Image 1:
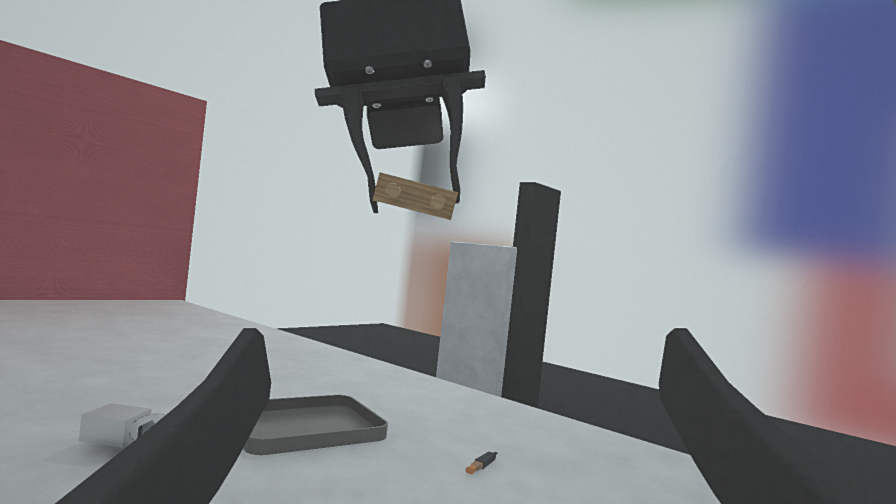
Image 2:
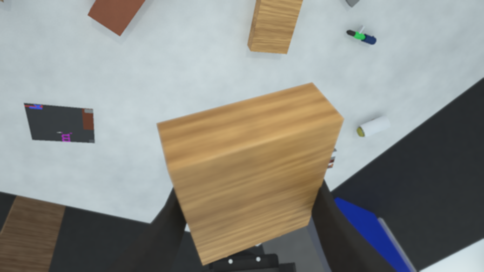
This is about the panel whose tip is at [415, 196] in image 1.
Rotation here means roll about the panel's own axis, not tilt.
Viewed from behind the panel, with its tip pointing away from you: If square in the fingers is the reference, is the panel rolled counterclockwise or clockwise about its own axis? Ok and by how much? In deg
counterclockwise, 21°

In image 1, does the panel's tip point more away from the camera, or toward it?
toward

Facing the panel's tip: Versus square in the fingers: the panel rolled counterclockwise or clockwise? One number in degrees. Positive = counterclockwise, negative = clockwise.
-21

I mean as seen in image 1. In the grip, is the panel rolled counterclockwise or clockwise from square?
clockwise

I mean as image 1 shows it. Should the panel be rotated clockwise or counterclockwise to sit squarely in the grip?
counterclockwise
